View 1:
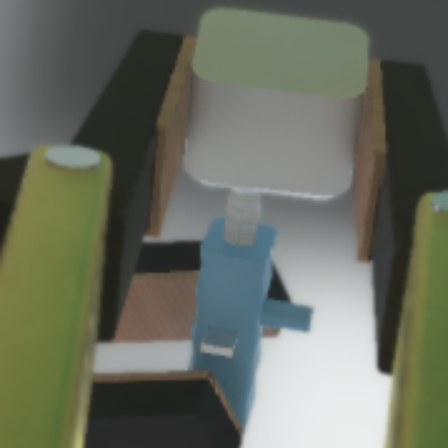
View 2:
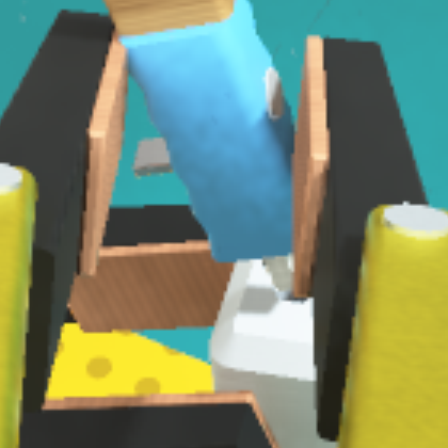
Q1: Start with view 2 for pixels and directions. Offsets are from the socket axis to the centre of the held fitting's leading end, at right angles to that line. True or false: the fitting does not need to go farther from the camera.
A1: False
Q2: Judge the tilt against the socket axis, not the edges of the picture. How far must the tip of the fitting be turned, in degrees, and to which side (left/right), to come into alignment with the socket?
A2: 14 degrees, left
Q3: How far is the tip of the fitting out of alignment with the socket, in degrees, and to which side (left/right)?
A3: 14 degrees, right
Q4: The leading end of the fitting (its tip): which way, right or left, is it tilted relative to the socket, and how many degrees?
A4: Right, 14°
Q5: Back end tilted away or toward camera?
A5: away
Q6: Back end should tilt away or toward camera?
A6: toward
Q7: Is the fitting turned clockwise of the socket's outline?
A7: No.
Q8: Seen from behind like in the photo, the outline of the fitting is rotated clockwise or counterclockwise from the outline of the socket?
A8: counterclockwise
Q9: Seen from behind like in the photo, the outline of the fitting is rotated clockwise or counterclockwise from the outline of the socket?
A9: counterclockwise
